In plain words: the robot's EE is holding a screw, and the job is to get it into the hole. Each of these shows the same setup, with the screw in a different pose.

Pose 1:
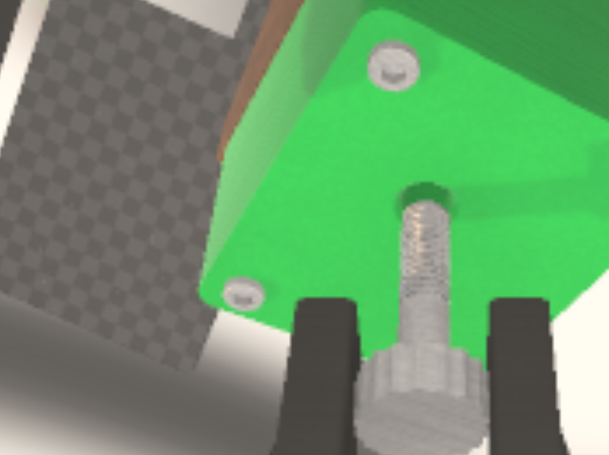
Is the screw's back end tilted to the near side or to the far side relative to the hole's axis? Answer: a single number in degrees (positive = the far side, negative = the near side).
0.0

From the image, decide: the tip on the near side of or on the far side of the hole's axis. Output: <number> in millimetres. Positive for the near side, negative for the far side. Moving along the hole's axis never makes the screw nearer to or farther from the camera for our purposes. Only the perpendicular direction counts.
0.0
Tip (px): x=426, y=217
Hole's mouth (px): x=426, y=206
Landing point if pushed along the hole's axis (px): x=426, y=206
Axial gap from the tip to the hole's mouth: 1.9 mm

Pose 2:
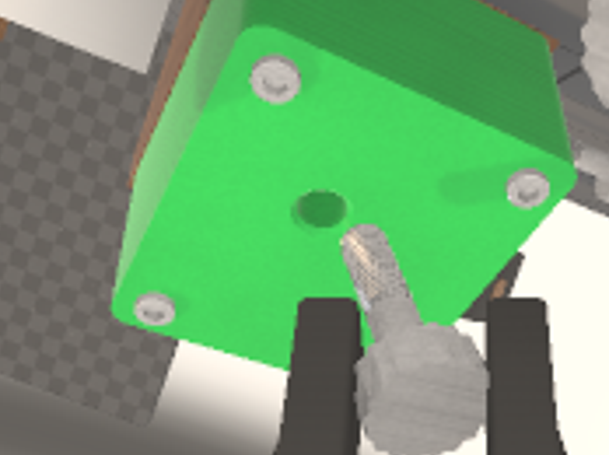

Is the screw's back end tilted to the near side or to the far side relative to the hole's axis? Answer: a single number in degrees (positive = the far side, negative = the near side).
-8.8

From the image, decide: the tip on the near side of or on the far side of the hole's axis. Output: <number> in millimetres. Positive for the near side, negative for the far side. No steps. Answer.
2.1
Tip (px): x=362, y=242
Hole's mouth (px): x=322, y=213
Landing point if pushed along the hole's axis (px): x=362, y=202
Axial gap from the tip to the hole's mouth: 7.3 mm

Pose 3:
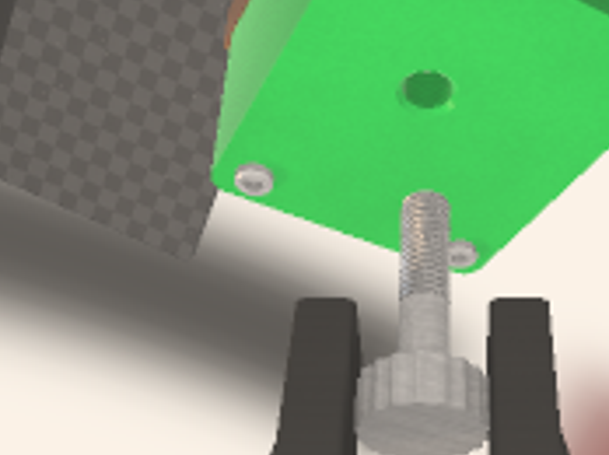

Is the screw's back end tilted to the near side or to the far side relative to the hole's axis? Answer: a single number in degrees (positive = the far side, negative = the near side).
-0.1

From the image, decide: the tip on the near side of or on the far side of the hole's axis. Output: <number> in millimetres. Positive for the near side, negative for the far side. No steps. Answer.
0.1
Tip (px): x=426, y=205
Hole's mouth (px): x=427, y=94
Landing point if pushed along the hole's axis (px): x=427, y=93
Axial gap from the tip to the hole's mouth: 18.3 mm

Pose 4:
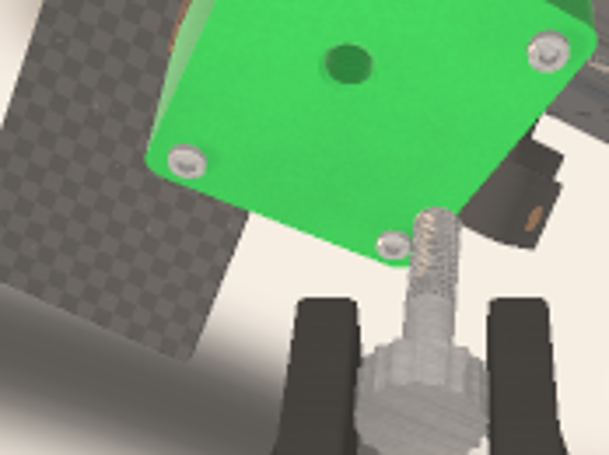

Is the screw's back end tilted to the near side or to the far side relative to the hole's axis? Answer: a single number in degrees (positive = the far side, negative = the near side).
-3.1

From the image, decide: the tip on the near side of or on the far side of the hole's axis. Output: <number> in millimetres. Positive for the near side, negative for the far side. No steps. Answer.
-2.6
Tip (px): x=437, y=223
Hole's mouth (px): x=349, y=68
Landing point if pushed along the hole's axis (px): x=439, y=91
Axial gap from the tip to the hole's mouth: 25.2 mm

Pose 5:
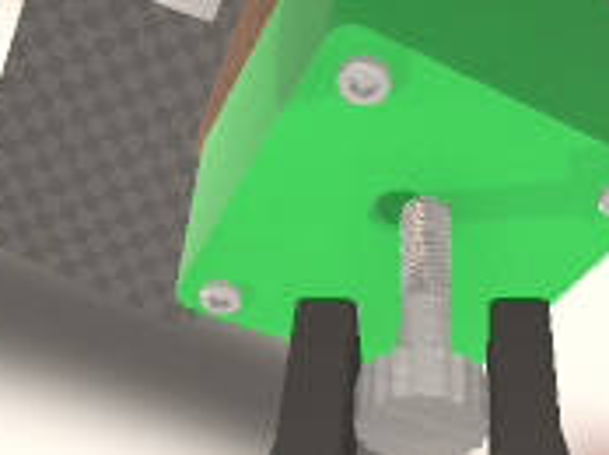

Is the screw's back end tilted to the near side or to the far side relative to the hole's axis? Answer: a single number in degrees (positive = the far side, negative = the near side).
0.0

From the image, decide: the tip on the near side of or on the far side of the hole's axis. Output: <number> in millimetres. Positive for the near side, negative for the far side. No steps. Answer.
1.0
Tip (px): x=426, y=212
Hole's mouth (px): x=401, y=213
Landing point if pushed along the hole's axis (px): x=426, y=209
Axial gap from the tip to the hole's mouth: 0.5 mm

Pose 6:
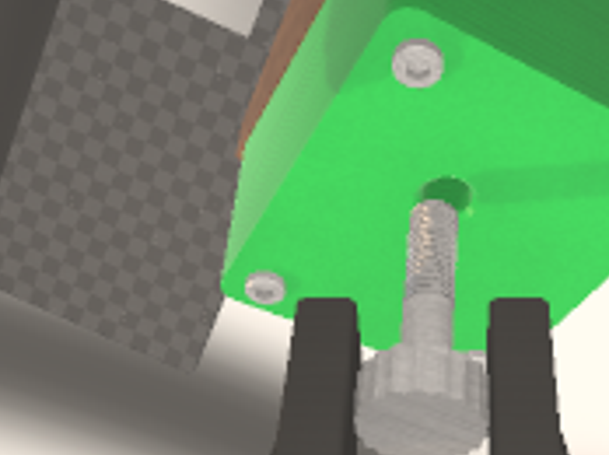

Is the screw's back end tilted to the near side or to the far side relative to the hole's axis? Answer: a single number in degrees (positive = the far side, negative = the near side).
0.8

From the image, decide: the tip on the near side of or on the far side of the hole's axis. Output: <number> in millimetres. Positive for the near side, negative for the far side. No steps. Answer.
1.6
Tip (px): x=434, y=215
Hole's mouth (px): x=446, y=201
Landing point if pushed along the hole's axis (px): x=434, y=191
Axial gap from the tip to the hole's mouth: 4.2 mm

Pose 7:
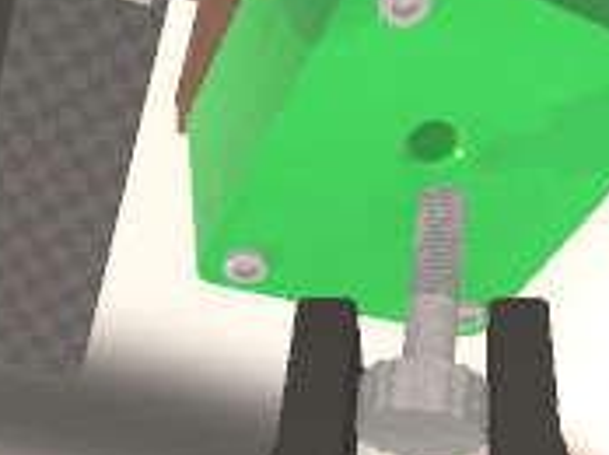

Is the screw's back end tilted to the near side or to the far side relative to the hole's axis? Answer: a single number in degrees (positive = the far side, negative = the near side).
4.9

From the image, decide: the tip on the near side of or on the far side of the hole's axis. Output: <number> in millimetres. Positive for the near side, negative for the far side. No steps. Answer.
-3.6
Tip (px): x=444, y=199
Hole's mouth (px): x=434, y=146
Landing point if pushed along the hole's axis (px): x=436, y=168
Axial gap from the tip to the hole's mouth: 5.2 mm

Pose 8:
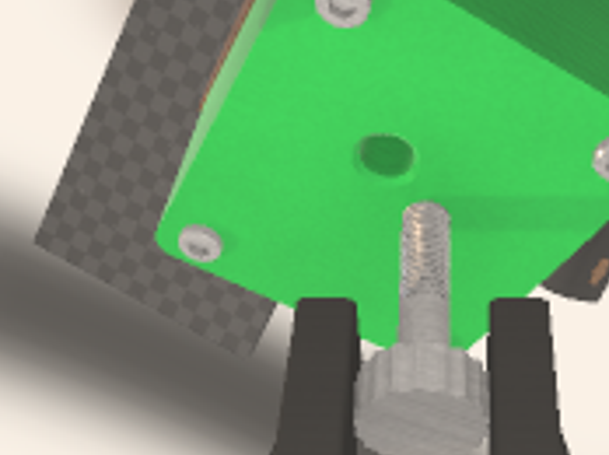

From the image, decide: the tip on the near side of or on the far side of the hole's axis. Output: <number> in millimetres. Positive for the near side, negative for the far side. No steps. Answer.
-7.1
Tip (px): x=426, y=217
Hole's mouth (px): x=386, y=160
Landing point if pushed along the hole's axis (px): x=426, y=213
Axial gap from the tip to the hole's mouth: 0.7 mm
